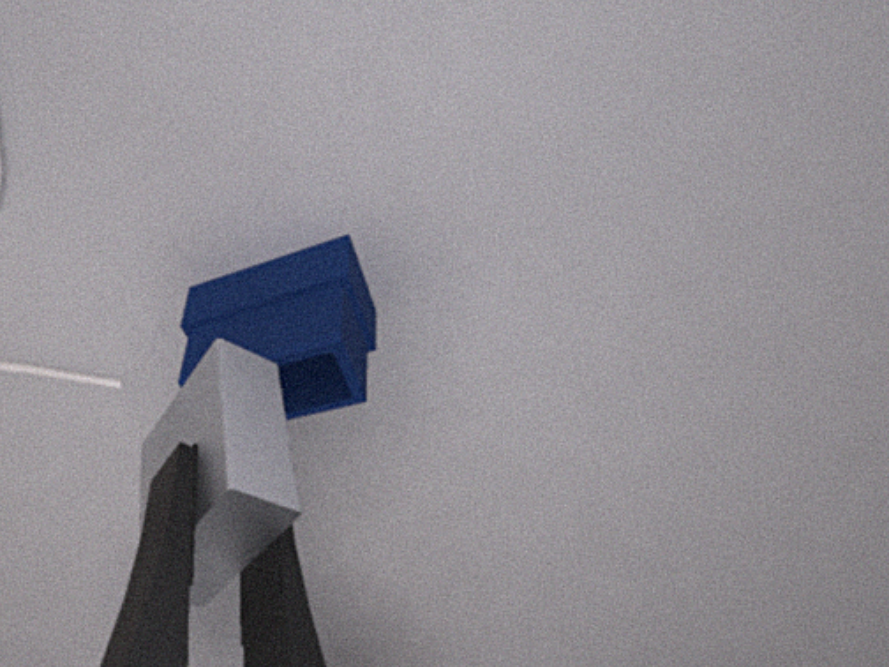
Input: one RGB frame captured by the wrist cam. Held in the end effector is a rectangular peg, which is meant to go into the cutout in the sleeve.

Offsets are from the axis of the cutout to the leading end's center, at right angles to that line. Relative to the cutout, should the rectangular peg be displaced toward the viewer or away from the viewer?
Away from the viewer
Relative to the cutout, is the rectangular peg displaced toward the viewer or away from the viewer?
Toward the viewer
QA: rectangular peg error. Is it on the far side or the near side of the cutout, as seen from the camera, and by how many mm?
Near side, 8.9 mm
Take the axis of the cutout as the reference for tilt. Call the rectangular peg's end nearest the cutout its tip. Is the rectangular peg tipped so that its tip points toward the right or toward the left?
Its tip points toward the left.
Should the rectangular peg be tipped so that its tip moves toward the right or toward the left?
Its tip should move toward the right.
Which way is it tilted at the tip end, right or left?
left
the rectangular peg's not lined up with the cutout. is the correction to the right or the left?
to the right
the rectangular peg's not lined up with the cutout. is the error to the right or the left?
to the left
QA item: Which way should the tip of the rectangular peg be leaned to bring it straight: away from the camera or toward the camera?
The tip should be leaned 4° toward the camera.
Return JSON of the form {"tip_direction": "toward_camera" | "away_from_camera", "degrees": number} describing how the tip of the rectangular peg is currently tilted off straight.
{"tip_direction": "away_from_camera", "degrees": 4}
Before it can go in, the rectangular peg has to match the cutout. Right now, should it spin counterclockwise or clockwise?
clockwise
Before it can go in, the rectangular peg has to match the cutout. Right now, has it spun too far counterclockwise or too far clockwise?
counterclockwise
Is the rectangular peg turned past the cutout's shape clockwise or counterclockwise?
counterclockwise
